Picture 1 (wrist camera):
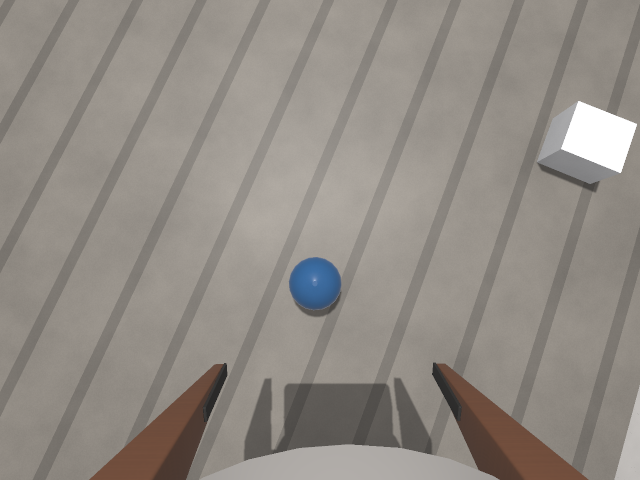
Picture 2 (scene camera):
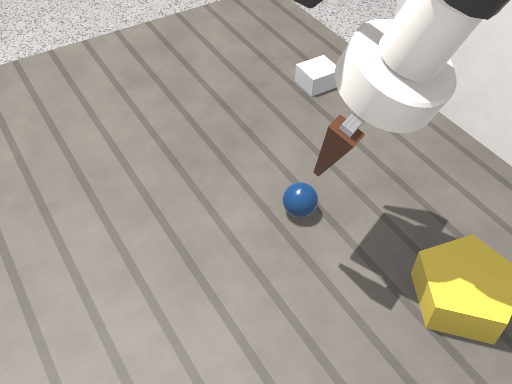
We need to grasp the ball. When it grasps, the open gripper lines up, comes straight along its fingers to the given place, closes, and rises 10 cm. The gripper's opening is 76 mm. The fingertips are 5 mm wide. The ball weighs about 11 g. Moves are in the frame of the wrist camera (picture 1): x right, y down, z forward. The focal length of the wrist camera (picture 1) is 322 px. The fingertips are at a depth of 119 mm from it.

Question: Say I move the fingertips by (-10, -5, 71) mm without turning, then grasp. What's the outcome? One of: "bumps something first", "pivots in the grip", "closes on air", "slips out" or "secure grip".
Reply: closes on air

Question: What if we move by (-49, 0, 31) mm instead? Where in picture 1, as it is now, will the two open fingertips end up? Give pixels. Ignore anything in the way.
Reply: (141, 342) and (303, 341)

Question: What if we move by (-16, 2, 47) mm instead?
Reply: (222, 336) and (369, 335)

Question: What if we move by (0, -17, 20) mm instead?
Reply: (240, 311) and (416, 310)

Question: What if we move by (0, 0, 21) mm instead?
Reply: (240, 349) and (415, 349)

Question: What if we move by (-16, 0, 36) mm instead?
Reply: (214, 339) and (372, 338)

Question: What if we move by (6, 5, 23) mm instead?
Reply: (254, 358) and (426, 358)

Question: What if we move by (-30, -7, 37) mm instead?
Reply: (187, 323) and (344, 323)

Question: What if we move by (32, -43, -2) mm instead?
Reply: (312, 254) and (522, 253)
